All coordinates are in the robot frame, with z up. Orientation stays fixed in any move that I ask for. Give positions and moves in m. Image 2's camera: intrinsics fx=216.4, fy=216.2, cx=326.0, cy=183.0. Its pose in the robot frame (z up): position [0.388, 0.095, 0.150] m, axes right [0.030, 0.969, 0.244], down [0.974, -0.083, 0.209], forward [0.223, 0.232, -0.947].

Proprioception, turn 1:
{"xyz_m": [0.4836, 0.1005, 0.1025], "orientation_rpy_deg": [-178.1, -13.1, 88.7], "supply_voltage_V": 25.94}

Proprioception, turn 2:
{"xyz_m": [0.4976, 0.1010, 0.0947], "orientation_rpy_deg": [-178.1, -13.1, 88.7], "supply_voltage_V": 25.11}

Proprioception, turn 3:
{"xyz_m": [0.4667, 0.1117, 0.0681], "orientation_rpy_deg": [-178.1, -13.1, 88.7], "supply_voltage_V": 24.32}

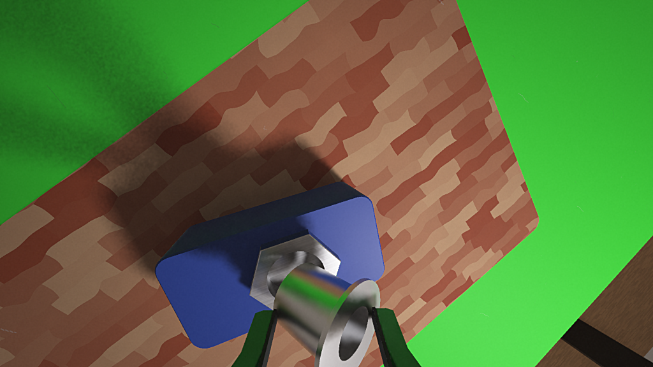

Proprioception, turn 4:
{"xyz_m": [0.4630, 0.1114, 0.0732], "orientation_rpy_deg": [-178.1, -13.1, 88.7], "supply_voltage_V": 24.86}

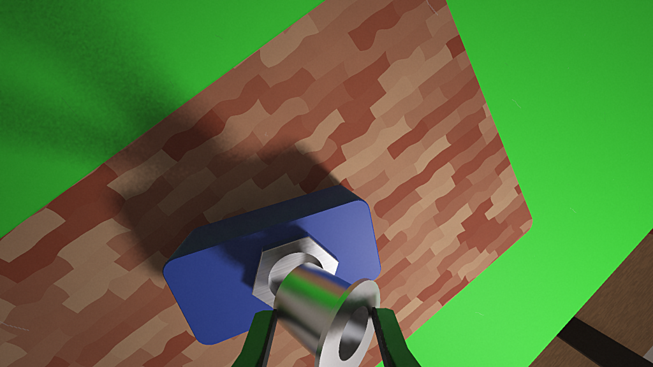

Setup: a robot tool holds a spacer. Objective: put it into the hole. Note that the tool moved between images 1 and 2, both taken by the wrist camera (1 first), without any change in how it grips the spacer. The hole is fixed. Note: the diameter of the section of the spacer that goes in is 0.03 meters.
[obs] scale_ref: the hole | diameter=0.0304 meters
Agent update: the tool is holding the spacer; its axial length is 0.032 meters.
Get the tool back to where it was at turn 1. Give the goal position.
[0.4836, 0.1005, 0.1025]
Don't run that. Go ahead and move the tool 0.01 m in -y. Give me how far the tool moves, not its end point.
[0.0000, -0.0100, 0.0000]
